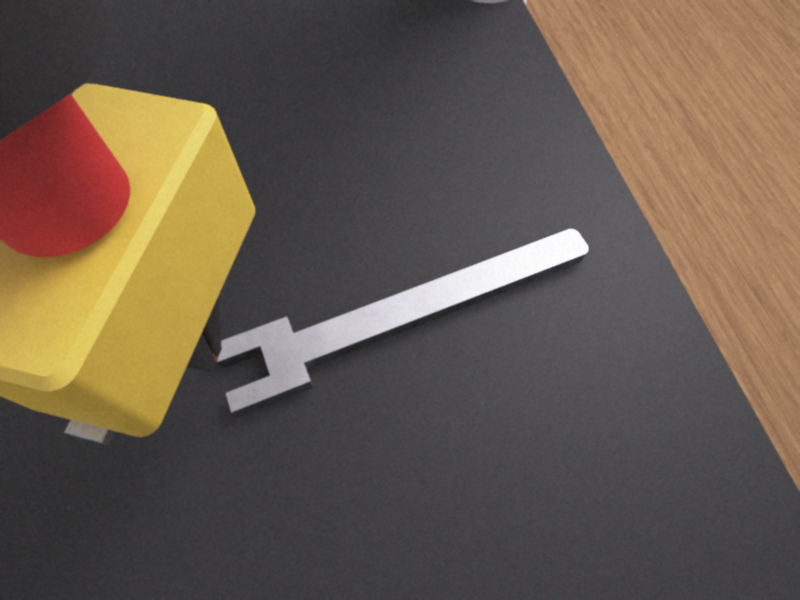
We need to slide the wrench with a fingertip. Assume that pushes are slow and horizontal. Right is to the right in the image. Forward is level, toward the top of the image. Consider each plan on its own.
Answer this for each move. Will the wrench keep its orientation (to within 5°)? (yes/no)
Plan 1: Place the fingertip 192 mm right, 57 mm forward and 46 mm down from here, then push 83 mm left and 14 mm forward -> no
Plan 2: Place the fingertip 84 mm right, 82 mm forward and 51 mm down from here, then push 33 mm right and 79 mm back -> no
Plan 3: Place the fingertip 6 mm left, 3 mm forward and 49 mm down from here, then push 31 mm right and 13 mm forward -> yes
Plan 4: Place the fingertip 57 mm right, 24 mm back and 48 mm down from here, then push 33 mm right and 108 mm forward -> no
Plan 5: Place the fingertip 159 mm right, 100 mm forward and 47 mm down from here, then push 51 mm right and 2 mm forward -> yes
